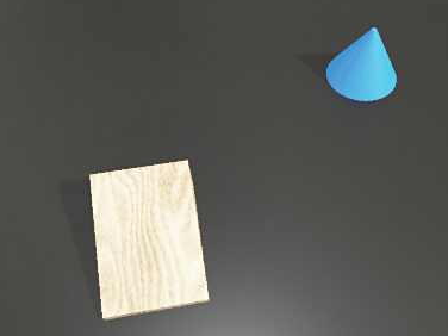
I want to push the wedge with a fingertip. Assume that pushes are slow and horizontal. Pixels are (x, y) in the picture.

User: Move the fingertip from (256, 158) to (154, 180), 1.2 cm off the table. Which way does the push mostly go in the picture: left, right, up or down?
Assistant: left

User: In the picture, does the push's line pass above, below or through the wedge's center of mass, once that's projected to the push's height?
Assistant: Above it

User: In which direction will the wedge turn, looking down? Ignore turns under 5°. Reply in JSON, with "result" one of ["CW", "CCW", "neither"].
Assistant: {"result": "CCW"}
